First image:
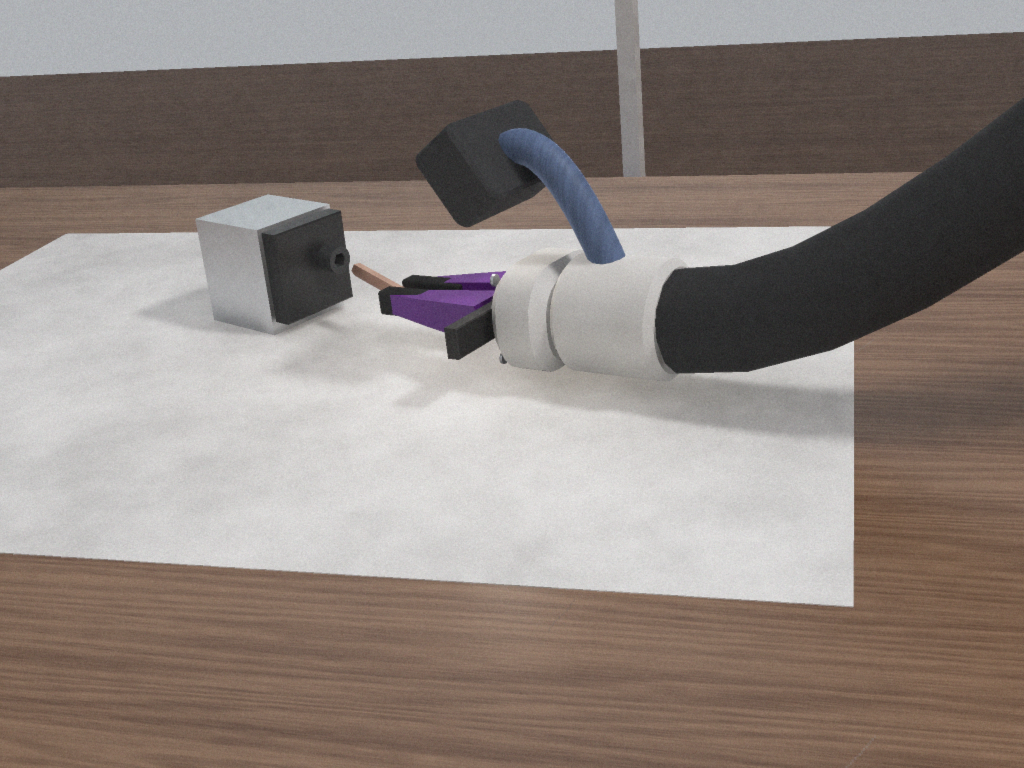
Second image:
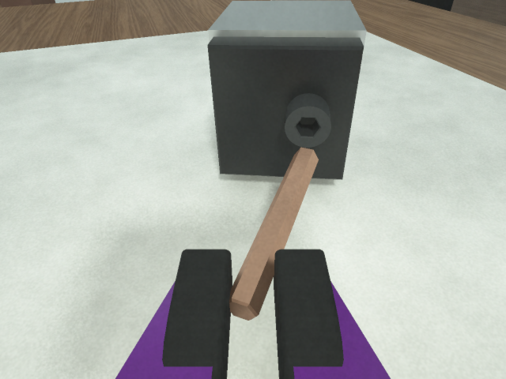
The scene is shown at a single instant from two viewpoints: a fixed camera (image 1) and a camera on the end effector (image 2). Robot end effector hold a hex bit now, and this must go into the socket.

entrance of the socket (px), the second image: (307, 127)
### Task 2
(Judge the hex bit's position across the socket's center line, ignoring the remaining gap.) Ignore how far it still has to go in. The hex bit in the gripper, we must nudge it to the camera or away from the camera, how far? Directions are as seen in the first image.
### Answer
To the camera, 1 mm.
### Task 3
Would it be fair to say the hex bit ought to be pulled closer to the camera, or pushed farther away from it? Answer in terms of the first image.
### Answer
pulled
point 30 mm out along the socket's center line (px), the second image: (308, 196)
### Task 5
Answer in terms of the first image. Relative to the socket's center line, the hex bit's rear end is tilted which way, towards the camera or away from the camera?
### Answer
towards
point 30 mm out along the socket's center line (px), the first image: (387, 269)
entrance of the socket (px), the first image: (340, 260)
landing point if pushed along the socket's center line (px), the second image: (306, 136)
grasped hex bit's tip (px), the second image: (306, 156)
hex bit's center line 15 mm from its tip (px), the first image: (374, 278)
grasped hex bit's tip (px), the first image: (356, 268)
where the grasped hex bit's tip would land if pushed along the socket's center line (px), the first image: (340, 265)
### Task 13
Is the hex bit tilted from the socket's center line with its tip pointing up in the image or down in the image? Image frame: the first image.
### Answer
up
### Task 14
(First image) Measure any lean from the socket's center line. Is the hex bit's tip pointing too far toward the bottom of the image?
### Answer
No
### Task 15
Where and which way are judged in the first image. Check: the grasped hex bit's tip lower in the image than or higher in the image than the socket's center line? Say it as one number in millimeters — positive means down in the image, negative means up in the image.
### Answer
2
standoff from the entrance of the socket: 10 mm
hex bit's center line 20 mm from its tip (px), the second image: (283, 210)
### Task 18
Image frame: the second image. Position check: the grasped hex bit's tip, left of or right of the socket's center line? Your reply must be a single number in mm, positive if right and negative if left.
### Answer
0
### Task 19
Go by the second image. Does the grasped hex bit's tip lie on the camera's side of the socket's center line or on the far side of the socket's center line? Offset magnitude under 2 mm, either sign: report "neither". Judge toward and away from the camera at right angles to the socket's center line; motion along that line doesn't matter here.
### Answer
far side
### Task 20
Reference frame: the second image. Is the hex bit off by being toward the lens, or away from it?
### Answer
Away from the lens, 3 mm.
